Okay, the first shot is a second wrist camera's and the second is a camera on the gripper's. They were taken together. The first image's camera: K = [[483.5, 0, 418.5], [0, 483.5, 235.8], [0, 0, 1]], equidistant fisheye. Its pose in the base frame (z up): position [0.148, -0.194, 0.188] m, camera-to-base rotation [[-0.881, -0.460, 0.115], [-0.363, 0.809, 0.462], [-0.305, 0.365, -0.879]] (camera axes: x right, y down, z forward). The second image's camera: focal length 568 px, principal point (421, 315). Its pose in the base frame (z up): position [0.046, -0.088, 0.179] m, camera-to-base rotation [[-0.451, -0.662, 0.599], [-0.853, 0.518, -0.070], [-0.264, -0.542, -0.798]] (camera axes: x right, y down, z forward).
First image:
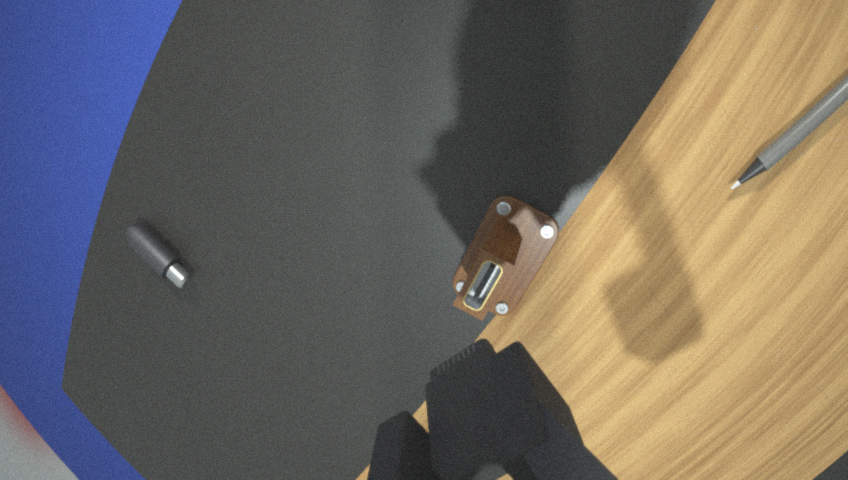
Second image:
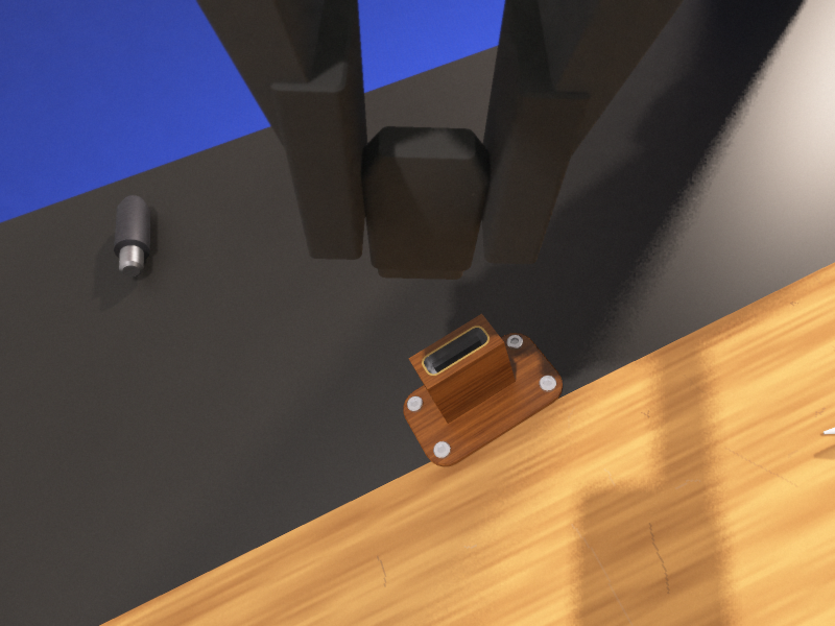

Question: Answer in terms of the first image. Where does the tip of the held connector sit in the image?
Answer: (461, 361)
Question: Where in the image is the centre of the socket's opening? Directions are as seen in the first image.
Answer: (482, 286)
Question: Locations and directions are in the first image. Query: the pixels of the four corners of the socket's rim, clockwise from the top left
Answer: (486, 259), (503, 268), (478, 311), (462, 302)
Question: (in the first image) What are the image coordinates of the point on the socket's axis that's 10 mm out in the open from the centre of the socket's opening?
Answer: (477, 299)
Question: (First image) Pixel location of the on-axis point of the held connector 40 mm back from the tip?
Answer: (480, 459)
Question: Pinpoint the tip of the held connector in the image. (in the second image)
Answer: (420, 267)
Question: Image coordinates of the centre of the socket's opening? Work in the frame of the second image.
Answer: (455, 350)
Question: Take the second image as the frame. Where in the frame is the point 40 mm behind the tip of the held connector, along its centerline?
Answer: (426, 162)
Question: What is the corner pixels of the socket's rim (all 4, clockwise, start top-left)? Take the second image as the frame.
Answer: (421, 360), (478, 325), (490, 340), (431, 376)
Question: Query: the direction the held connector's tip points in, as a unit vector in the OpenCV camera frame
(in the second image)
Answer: [-0.03, 0.39, 0.92]
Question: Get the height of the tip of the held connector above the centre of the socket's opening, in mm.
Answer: 45.6 mm
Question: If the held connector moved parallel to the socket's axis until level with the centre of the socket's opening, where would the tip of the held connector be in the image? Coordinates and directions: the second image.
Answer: (459, 357)
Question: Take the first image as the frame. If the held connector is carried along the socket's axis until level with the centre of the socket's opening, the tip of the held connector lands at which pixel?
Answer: (489, 290)
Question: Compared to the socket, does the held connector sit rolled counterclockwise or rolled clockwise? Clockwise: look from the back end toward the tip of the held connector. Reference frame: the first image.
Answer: Clockwise
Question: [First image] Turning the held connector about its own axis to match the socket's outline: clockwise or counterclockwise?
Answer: Counterclockwise
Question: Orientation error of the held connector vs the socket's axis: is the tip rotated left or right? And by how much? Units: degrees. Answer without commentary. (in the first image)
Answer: Left, 19°
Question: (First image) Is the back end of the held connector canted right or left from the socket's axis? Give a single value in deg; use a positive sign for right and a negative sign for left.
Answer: 19
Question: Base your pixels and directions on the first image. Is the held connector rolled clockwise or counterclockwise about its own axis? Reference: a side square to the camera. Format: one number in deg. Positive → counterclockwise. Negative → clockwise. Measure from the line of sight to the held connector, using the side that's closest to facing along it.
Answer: 26
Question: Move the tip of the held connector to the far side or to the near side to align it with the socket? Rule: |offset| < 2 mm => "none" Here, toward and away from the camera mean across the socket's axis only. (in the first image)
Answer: none
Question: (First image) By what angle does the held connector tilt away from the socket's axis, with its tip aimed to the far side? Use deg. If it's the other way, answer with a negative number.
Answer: 7
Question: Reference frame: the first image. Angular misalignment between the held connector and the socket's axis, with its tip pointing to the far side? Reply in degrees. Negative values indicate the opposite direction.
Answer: 7
